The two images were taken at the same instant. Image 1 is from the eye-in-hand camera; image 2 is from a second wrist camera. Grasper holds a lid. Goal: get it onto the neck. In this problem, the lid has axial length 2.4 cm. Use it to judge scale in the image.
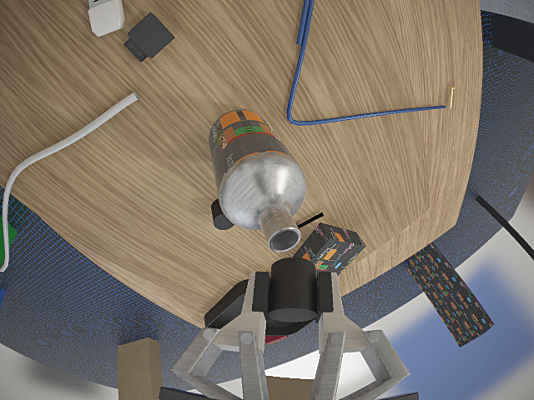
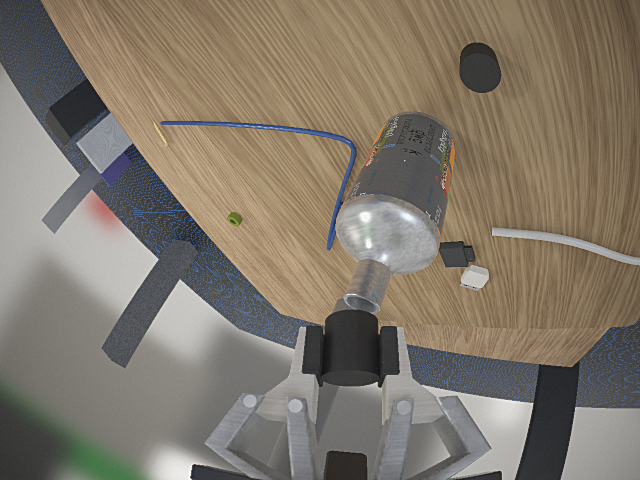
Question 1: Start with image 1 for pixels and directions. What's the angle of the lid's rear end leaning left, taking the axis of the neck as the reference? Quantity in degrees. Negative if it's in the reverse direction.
21.0
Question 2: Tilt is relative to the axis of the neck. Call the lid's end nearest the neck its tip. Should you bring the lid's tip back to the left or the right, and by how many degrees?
The left, 21.0°
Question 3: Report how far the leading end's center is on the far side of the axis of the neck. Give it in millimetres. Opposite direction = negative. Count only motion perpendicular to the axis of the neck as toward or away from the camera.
7
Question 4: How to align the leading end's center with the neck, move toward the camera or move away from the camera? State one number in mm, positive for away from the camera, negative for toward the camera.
-7
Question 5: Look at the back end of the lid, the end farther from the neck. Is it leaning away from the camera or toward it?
Away
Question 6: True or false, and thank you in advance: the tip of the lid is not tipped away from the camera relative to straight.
True
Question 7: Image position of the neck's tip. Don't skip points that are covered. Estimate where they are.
(285, 240)
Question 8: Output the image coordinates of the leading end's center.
(293, 267)
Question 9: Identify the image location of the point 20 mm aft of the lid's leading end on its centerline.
(292, 307)
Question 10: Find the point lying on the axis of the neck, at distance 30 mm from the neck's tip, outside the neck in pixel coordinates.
(307, 292)
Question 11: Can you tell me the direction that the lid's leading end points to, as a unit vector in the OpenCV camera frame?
[0.07, -0.73, 0.68]
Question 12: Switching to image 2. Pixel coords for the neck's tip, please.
(361, 304)
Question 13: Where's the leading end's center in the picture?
(351, 322)
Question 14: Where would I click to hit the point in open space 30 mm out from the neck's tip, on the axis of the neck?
(335, 367)
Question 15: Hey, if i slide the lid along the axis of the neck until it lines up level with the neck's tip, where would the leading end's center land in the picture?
(361, 297)
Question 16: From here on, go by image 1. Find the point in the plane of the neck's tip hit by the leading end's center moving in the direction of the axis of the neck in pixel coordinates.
(285, 250)
